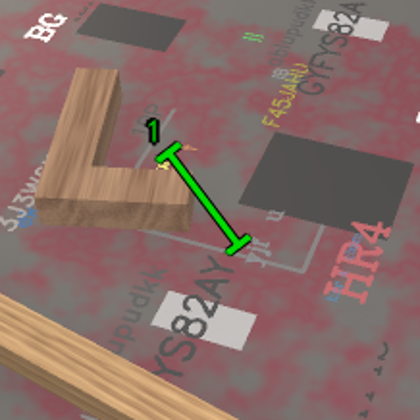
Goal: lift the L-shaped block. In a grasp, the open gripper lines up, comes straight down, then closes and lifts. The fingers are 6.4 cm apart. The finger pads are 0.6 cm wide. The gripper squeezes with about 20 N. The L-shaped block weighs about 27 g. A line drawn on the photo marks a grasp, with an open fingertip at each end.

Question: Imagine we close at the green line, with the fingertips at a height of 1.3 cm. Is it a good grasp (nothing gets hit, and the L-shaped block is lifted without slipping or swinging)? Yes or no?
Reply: No
